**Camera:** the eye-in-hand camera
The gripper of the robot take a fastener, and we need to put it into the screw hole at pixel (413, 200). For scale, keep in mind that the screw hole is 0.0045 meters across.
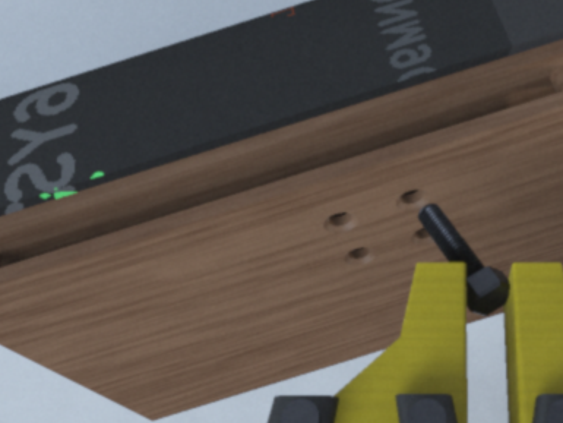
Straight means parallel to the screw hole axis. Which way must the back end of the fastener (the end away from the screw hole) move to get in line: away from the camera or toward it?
Away from the camera

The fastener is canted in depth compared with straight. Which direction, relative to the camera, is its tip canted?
Away from the camera

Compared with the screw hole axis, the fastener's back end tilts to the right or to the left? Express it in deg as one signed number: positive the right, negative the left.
15

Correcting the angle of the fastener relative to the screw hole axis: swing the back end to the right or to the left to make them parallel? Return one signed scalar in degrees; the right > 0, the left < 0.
-15

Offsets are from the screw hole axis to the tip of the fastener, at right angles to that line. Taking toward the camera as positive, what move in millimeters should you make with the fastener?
-12.3 mm

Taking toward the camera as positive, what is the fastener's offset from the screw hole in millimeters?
12.3 mm
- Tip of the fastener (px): (428, 212)
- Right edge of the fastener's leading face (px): (439, 206)
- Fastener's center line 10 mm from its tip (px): (459, 254)
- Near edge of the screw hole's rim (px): (410, 193)
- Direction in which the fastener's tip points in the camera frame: [-0.48, -0.65, 0.59]
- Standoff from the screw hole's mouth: 11.7 mm
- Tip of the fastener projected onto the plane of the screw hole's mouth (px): (411, 156)
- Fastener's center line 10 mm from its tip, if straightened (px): (443, 265)
